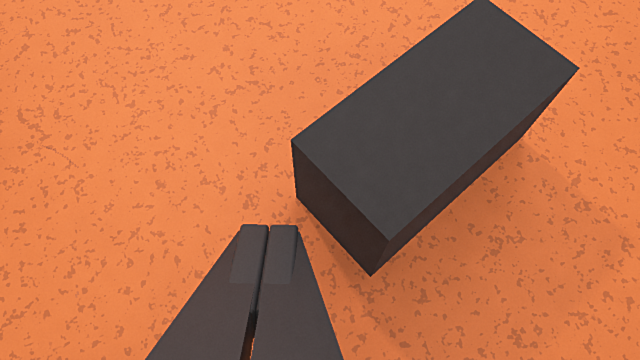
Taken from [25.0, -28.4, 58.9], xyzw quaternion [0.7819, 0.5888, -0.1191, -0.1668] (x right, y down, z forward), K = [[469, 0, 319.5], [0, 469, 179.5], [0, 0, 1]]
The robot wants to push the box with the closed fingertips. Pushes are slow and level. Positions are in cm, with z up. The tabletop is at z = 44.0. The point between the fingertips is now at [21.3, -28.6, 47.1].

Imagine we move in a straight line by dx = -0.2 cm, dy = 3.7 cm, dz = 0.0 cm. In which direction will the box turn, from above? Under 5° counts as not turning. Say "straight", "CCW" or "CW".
CCW
